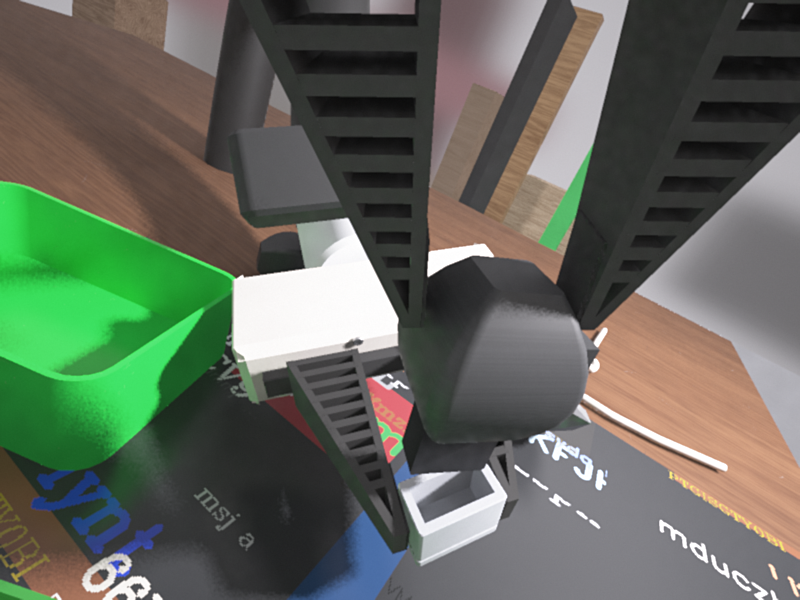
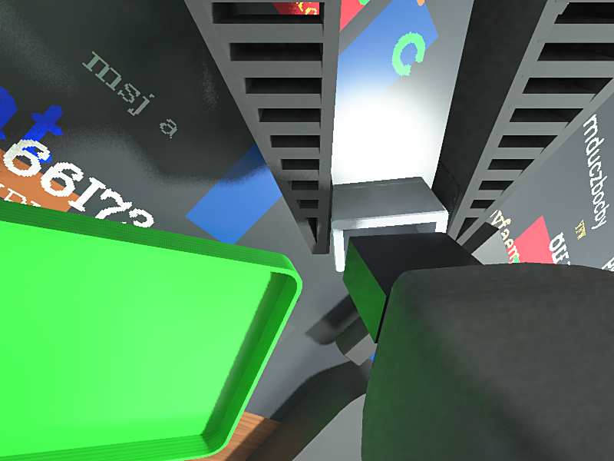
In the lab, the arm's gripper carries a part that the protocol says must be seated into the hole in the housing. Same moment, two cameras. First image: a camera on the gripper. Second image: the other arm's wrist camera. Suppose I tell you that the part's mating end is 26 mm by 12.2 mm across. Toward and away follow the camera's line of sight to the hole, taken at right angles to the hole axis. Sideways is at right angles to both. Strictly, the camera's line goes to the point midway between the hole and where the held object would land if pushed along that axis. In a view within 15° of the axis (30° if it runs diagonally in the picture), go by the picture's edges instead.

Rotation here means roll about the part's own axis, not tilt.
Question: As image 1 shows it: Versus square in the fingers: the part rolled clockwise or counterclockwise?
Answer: counterclockwise

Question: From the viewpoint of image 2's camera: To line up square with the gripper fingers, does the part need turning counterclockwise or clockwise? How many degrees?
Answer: clockwise, 13 degrees

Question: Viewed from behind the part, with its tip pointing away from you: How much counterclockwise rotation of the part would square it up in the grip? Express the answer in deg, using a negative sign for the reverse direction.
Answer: -13

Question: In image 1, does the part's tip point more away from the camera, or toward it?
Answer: away

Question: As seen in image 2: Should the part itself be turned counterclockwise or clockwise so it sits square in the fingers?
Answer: clockwise
